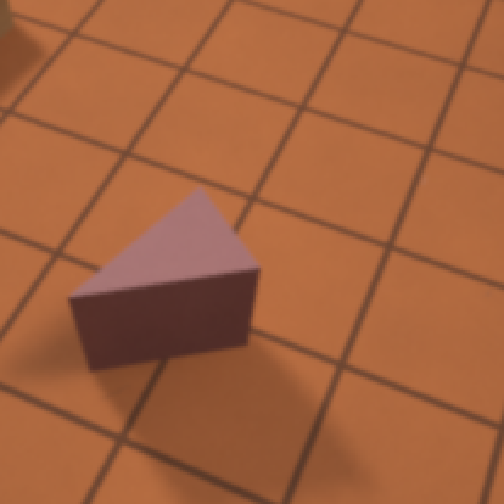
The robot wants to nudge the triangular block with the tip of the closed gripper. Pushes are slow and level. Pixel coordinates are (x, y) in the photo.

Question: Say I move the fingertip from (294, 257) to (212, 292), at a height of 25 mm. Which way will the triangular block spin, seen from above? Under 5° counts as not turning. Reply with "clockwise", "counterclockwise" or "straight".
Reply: clockwise
